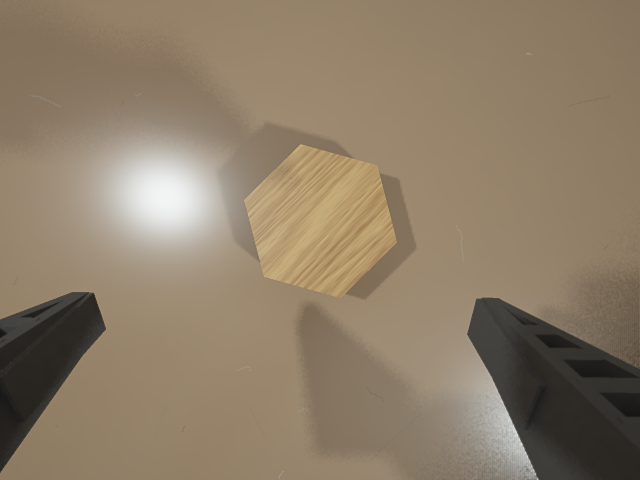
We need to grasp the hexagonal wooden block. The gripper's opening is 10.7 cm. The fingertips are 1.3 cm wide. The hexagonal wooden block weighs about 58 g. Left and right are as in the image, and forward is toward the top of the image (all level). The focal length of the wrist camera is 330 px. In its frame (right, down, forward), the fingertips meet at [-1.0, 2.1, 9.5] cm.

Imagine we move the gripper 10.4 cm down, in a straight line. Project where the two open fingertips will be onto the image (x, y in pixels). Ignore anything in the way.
[216, 272] and [392, 275]

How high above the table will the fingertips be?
-0.9 cm

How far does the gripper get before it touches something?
About 9.2 cm

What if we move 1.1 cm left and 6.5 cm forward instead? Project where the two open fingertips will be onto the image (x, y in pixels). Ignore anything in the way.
[61, 87] and [433, 92]

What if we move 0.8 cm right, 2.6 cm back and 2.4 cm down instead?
[166, 367] and [461, 371]

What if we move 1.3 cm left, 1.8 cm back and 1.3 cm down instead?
[89, 356] and [414, 361]

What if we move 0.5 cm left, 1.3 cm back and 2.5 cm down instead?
[133, 332] and [426, 336]

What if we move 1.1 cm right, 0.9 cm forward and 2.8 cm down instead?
[180, 270] and [467, 274]

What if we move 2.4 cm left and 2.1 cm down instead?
[74, 297] and [375, 301]

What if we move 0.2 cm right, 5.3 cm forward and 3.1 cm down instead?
[161, 154] and [440, 158]

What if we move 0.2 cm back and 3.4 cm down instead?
[158, 298] and [431, 302]
